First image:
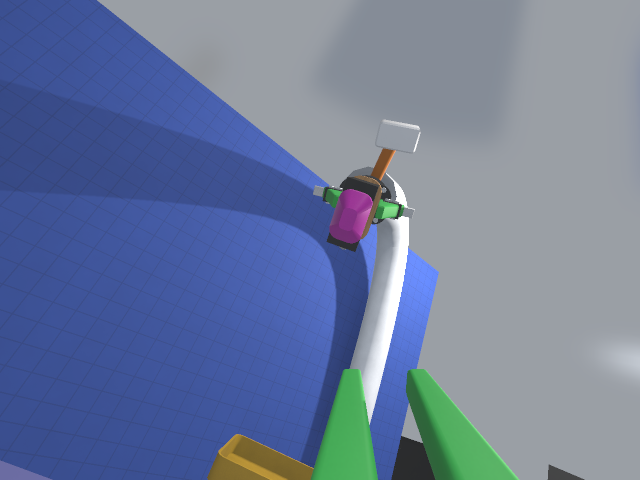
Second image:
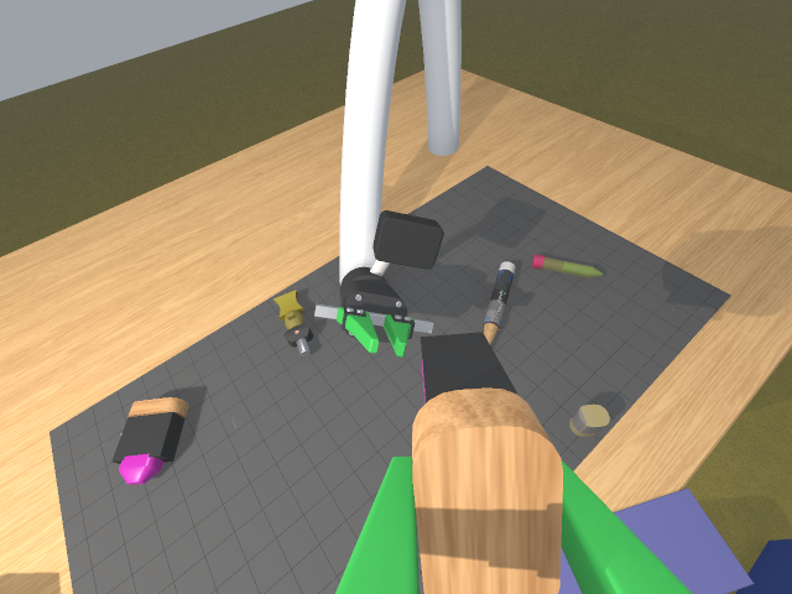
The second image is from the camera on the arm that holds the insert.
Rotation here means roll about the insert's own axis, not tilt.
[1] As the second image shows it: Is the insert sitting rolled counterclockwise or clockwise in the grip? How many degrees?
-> Counterclockwise, 5 degrees
